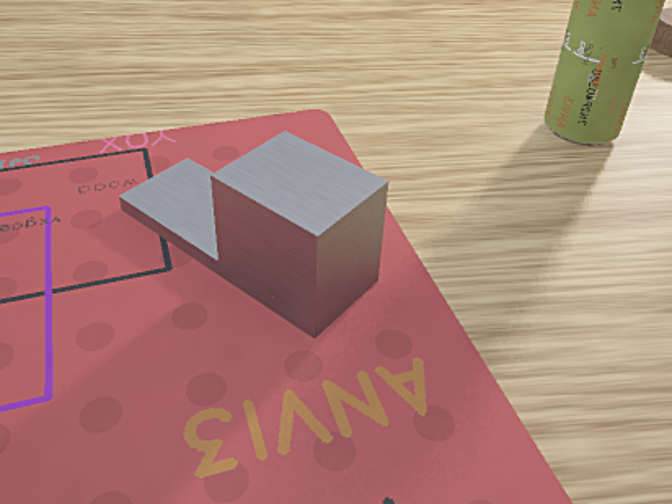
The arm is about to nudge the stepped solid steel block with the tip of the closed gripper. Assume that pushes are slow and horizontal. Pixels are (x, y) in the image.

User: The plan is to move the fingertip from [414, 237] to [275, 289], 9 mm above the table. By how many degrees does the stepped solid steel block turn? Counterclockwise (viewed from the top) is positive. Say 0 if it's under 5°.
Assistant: -49
